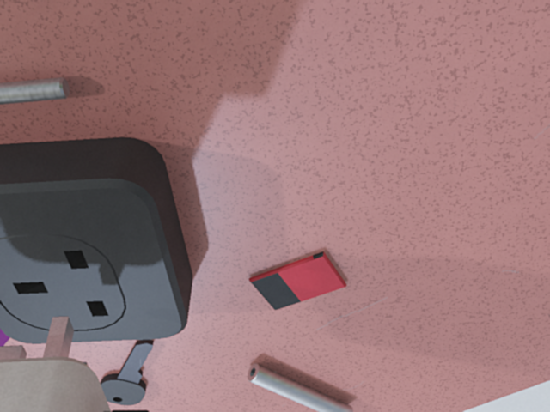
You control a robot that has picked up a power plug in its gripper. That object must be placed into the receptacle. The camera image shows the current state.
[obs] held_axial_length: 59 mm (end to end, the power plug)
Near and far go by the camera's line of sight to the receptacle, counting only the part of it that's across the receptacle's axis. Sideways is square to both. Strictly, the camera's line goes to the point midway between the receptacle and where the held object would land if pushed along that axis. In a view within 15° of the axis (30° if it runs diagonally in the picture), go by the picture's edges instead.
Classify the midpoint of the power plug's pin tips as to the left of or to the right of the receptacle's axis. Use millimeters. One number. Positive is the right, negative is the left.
1.0

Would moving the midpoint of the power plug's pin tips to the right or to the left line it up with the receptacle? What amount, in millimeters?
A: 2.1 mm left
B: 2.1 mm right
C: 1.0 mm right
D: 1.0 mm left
D

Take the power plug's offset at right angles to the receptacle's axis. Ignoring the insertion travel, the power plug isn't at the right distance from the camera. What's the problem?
It's too far from the camera.

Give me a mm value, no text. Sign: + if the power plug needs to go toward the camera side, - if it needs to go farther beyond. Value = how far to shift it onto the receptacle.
2.3

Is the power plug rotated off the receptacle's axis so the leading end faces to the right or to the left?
Left

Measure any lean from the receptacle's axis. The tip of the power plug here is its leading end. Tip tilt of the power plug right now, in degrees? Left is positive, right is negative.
+3.8°

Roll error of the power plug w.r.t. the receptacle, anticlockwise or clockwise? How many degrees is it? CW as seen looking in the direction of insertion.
4.1° clockwise
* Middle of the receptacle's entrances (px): [55, 286]
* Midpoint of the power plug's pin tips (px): [38, 347]
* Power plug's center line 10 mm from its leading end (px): [29, 380]
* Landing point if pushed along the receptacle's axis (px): [57, 292]
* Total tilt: 3.9°
